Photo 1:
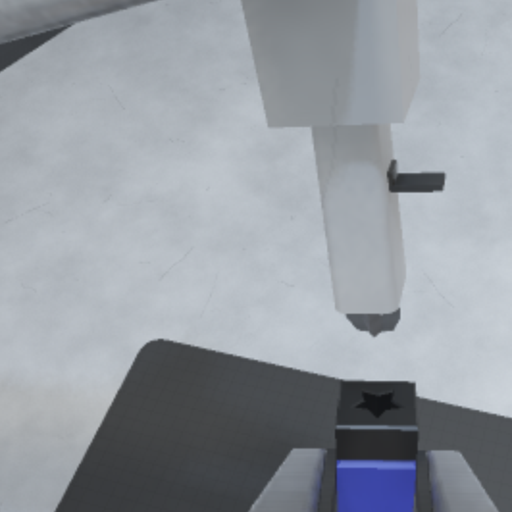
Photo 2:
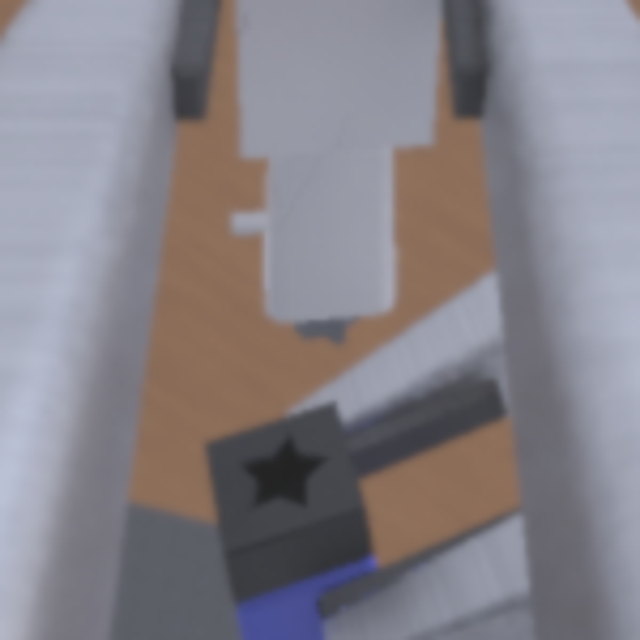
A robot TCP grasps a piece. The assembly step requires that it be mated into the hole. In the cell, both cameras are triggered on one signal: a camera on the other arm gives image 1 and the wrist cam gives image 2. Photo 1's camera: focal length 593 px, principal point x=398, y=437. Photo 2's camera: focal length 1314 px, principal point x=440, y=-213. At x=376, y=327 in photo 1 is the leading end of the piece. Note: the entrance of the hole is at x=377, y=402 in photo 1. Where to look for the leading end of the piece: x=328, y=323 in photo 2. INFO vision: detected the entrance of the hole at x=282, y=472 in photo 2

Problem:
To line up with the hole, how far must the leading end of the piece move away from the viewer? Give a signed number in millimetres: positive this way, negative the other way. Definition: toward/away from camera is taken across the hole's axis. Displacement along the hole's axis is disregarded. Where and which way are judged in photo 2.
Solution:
0.0
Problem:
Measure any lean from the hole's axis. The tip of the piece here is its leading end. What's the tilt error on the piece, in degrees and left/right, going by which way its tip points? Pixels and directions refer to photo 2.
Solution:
7° left
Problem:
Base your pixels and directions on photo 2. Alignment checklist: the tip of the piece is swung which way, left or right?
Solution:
left
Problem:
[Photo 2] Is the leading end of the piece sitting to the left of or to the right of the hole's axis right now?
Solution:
right
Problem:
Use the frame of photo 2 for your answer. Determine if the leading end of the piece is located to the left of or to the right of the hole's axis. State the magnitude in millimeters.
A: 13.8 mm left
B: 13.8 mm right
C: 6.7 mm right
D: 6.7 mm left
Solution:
C
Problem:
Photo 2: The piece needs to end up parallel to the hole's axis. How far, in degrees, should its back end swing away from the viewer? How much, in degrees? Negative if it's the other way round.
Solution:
6
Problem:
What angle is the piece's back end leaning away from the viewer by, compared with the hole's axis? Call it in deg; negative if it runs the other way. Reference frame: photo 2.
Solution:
-6
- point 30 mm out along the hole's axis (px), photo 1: x=381, y=216
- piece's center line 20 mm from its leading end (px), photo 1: x=358, y=179
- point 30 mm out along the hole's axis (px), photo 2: x=234, y=235
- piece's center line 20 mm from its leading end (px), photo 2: x=330, y=163
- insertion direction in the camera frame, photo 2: [0.09, 0.90, 0.42]
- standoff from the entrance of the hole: 17.2 mm
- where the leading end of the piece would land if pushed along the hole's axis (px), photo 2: x=350, y=453
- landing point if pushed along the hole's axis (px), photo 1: x=374, y=426
